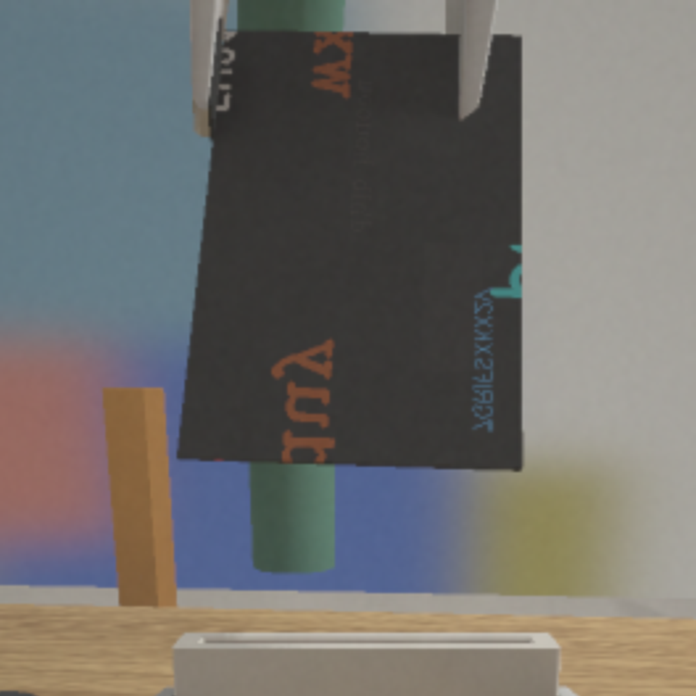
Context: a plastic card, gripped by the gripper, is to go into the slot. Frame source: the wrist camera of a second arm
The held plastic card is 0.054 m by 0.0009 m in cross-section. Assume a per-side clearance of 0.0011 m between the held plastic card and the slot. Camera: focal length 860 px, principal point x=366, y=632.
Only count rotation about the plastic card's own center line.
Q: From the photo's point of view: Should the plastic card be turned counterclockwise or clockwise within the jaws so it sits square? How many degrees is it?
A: 9.0° clockwise
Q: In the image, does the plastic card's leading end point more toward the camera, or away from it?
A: toward
